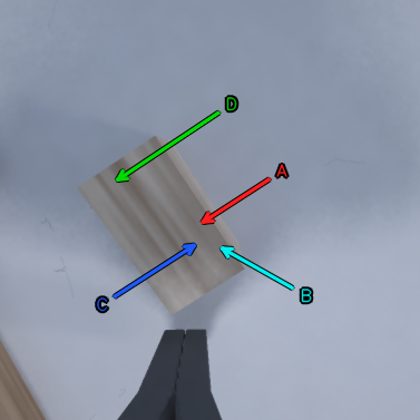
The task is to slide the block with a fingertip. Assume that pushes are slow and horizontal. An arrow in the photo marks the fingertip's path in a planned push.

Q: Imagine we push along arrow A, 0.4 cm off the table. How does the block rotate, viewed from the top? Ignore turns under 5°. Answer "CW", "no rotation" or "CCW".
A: CW
